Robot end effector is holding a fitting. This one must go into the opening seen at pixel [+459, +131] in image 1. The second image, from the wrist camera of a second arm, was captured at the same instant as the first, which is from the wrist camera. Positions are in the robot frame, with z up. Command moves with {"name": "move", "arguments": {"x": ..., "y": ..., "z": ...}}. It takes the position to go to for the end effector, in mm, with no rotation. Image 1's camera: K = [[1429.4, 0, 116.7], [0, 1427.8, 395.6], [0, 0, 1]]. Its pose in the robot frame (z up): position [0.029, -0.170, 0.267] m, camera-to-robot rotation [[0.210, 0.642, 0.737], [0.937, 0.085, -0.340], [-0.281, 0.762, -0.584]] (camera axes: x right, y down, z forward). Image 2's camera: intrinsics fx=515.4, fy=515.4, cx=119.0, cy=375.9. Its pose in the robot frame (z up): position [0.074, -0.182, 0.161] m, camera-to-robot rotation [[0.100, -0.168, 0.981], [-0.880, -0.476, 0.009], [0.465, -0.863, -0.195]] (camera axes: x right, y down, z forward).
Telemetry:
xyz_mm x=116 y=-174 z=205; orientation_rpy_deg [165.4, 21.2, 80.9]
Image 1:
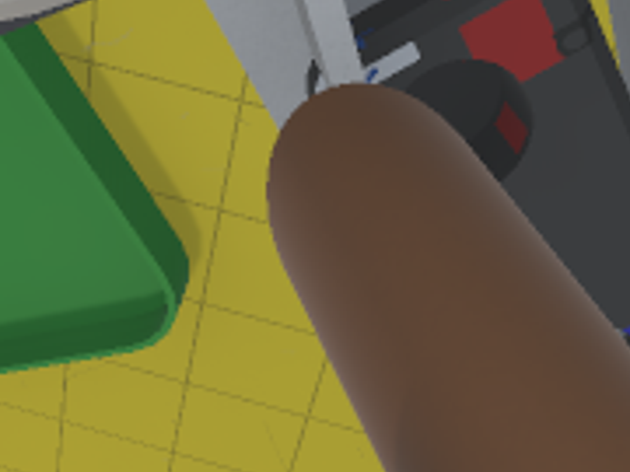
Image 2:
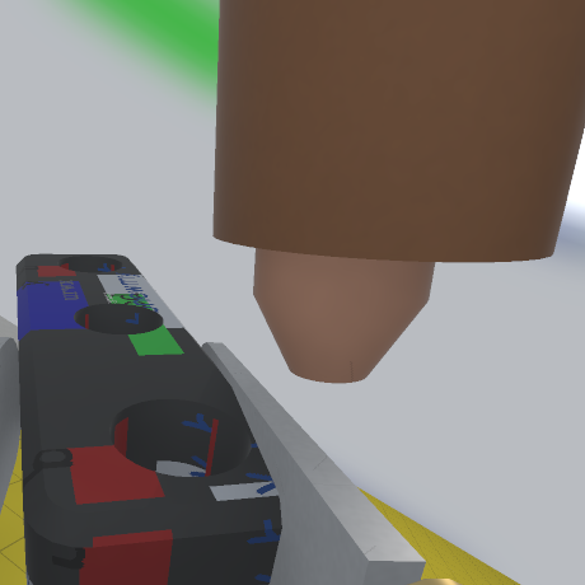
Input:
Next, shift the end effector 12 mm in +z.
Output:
{"name": "move", "arguments": {"x": 116, "y": -174, "z": 217}}

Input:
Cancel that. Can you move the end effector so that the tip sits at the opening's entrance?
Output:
{"name": "move", "arguments": {"x": 122, "y": -166, "z": 191}}
